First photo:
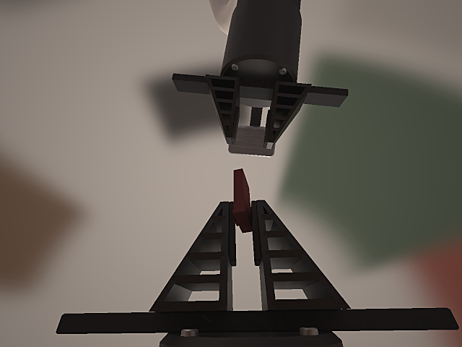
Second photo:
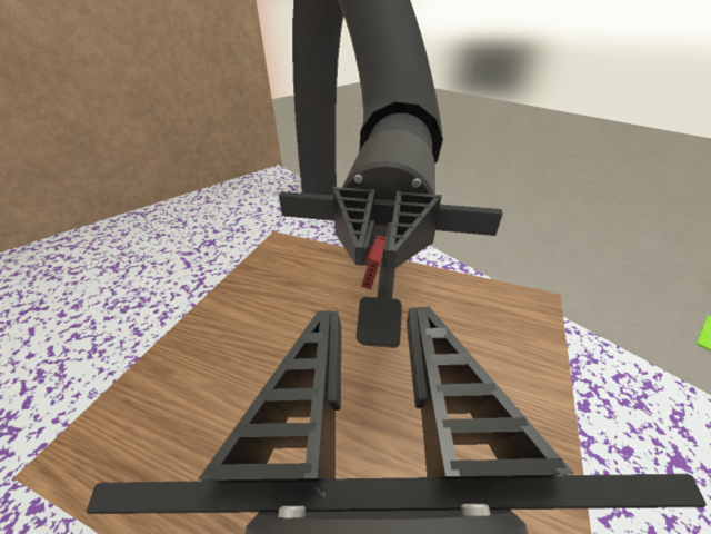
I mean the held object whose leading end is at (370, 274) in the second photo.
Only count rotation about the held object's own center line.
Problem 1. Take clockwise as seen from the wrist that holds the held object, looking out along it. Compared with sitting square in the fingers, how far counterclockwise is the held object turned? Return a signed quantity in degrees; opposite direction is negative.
12
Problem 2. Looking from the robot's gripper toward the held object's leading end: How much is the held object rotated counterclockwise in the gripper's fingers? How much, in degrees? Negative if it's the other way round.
12
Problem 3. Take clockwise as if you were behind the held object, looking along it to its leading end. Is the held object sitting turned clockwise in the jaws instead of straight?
No
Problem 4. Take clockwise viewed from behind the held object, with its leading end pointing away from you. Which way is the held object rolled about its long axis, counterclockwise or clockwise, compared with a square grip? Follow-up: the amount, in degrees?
12° counterclockwise
